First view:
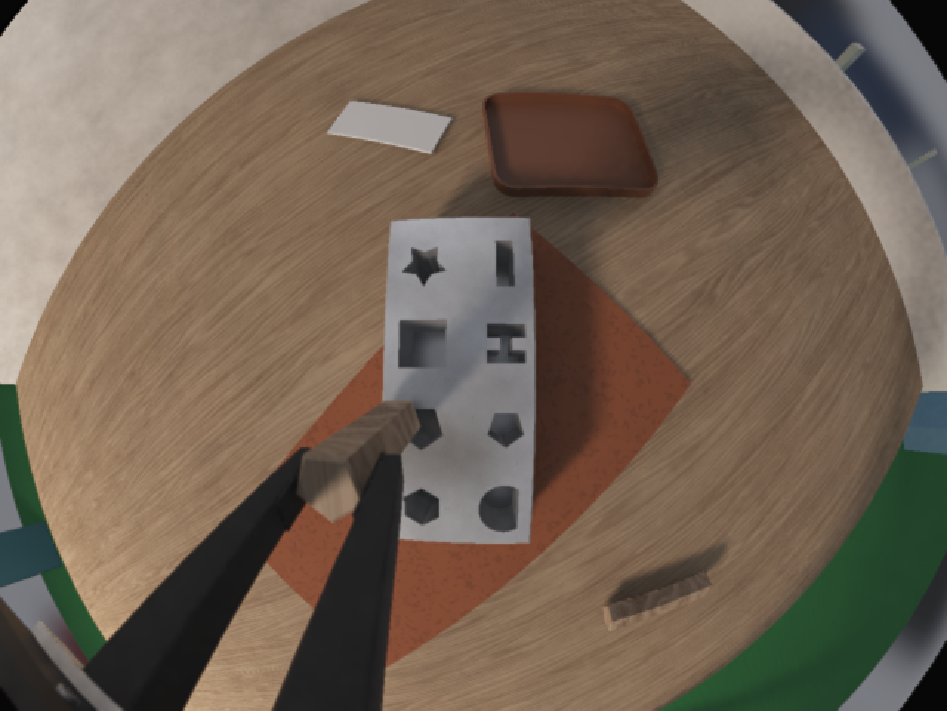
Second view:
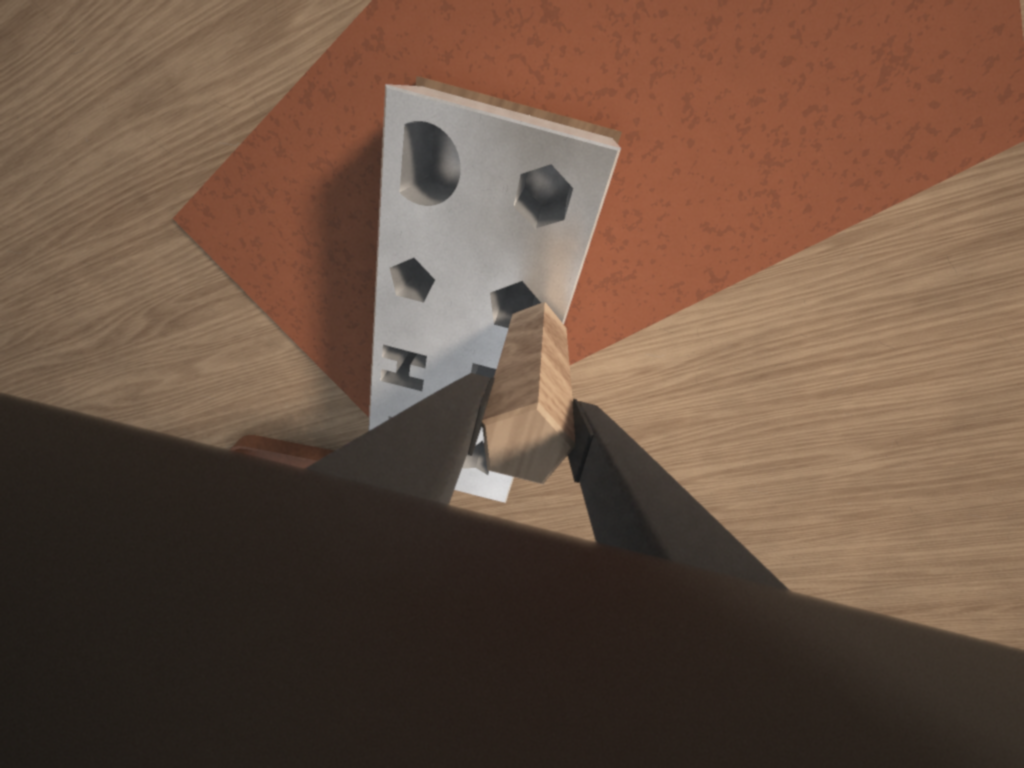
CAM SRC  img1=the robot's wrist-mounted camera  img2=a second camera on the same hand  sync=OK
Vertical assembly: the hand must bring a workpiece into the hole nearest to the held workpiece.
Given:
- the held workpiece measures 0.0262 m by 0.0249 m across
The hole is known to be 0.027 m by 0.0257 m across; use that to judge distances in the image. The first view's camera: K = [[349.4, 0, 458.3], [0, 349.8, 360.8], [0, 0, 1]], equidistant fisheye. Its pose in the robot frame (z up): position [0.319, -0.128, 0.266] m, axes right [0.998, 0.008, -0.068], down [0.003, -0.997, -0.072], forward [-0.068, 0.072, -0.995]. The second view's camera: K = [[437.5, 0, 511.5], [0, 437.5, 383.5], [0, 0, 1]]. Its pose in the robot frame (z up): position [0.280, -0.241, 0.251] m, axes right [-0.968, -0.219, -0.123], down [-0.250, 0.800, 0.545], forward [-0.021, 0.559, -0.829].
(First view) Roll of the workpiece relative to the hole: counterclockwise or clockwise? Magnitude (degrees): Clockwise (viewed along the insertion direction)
0 degrees
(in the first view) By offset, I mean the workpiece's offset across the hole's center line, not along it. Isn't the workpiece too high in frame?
Yes
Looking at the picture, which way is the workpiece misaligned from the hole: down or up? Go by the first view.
Up
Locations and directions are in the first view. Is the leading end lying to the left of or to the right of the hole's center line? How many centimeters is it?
Left, 1.26 cm
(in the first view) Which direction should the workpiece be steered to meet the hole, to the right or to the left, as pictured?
It should be steered to the right.
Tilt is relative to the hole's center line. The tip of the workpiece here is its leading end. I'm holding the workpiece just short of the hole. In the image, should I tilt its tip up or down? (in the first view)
Down
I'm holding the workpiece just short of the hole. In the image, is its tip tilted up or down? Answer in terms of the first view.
Up
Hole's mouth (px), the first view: (421, 427)
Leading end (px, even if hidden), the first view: (399, 418)
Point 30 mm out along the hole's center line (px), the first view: (411, 434)
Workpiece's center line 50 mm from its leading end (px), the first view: (374, 443)
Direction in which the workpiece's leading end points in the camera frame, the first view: [0.07, -0.07, 0.99]
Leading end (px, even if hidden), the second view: (537, 328)
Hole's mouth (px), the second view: (515, 308)
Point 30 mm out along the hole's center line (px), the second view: (507, 336)
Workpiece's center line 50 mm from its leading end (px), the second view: (532, 369)
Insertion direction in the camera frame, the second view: [0.12, -0.55, 0.83]
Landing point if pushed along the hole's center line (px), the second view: (537, 325)
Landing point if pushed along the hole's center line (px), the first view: (401, 417)
